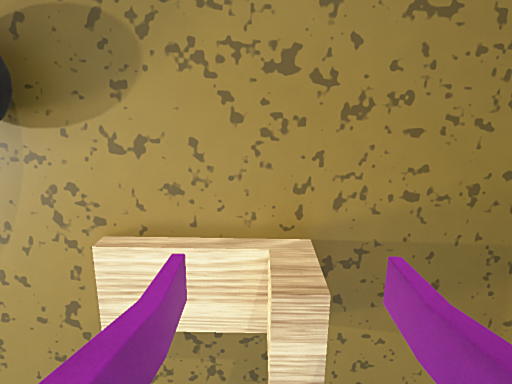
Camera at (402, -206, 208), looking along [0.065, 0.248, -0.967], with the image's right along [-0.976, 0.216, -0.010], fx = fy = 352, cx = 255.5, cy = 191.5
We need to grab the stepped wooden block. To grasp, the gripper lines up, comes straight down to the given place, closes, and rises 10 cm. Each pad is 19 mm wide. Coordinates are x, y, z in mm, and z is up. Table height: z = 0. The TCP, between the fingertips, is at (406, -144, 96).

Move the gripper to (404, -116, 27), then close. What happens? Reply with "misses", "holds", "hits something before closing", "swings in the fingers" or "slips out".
holds

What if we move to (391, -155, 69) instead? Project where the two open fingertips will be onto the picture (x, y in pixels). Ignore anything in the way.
(229, 216) and (398, 218)

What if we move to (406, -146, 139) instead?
(147, 359) and (447, 364)

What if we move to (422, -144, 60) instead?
(168, 245) and (322, 247)
